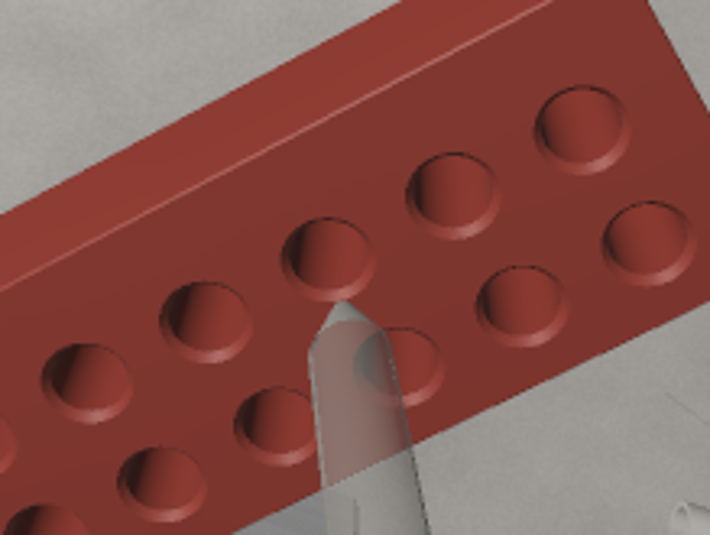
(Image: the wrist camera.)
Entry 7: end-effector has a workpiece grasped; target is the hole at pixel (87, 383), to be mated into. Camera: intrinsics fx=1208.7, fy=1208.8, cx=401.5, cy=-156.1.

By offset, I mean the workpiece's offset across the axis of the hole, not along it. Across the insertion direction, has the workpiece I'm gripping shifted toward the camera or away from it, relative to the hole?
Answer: It has shifted toward the camera.
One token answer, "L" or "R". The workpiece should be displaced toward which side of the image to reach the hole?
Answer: L
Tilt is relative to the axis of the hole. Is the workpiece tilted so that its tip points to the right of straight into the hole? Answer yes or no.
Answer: no
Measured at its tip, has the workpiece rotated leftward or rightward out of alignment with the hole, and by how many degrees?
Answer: Leftward, 8°
